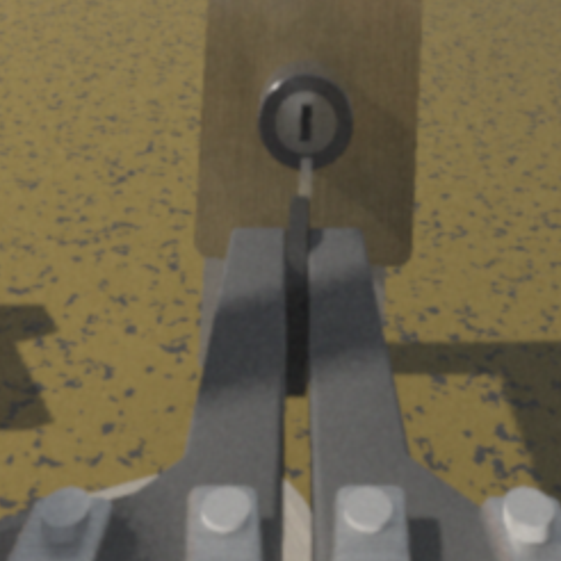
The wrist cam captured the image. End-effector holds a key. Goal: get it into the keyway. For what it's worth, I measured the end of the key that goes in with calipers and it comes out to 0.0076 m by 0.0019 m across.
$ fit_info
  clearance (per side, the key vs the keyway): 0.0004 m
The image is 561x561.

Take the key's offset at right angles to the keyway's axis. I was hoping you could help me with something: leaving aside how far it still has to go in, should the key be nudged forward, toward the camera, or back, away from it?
forward
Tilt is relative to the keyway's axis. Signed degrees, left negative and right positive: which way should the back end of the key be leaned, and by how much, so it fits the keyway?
+2°
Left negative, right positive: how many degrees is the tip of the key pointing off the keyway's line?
2°
